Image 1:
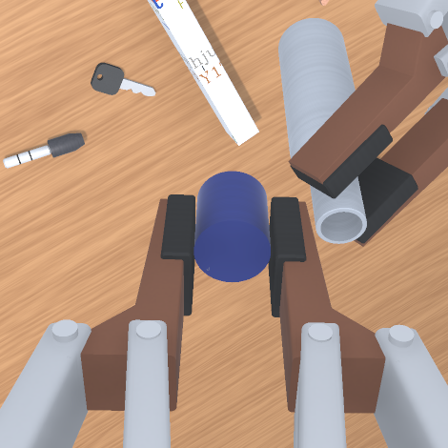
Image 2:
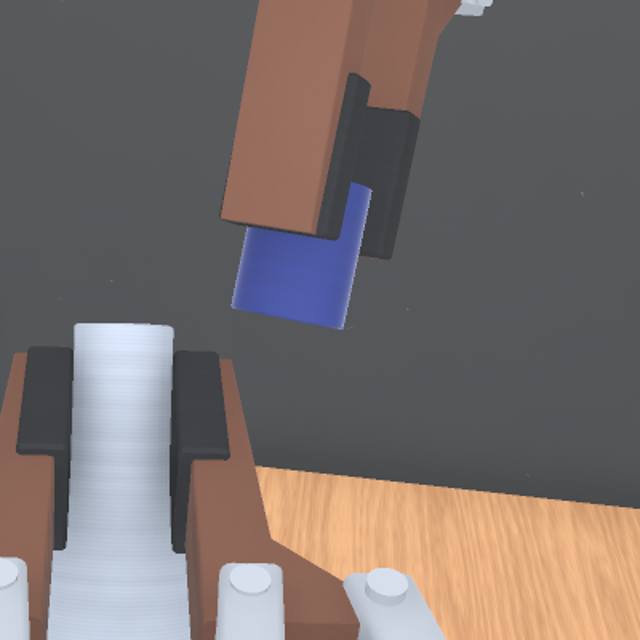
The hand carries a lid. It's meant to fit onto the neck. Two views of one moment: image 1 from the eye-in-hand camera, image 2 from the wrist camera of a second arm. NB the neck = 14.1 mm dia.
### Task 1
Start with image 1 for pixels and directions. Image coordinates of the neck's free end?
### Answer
[341, 226]
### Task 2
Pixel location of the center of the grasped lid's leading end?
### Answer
[232, 200]
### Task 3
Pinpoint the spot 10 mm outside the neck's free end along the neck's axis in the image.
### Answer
[346, 253]
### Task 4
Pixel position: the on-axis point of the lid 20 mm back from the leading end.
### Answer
[232, 246]
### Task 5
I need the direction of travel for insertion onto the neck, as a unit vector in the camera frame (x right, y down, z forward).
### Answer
[-0.04, -0.71, 0.71]
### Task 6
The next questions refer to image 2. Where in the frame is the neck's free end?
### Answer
[124, 325]
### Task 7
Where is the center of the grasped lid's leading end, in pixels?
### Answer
[286, 319]
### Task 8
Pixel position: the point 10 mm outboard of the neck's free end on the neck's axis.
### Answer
[126, 255]
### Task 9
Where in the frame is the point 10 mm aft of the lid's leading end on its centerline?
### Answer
[299, 257]
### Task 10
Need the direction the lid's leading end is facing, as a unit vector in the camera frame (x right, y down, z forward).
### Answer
[-0.19, 0.98, 0.06]
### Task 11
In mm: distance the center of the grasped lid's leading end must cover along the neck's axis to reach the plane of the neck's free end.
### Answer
2.7 mm
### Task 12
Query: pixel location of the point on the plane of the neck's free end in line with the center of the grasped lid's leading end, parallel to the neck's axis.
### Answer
[286, 335]
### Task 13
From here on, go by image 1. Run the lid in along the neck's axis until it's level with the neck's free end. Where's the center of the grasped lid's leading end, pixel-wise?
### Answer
[232, 193]
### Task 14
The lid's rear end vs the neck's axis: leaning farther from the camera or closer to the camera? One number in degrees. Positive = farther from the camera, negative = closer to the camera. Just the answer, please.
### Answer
-10
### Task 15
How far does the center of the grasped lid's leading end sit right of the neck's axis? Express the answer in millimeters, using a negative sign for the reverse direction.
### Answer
-28.2
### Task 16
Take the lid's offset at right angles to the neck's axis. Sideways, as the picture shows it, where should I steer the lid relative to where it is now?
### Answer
Further right
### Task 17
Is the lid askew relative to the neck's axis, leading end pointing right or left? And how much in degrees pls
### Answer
0°
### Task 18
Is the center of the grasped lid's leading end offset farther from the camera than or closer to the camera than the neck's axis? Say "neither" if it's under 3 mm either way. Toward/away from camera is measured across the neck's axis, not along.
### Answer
Closer
